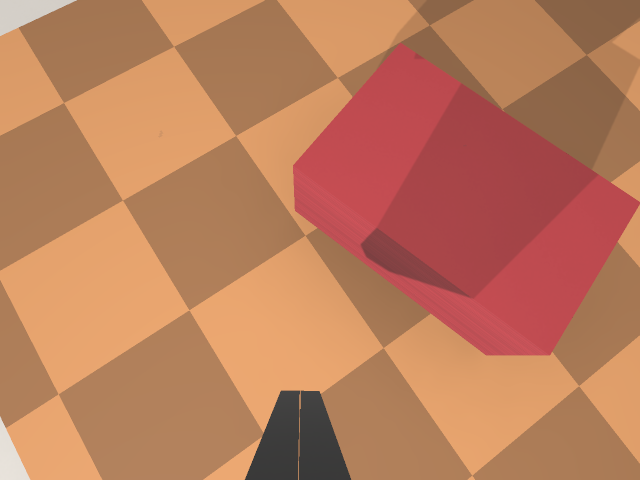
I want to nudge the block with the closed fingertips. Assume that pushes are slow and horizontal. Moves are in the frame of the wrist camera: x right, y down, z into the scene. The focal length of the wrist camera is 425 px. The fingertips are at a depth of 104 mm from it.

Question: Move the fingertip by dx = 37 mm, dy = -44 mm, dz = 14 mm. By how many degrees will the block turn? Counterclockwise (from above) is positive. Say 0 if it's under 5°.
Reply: 0
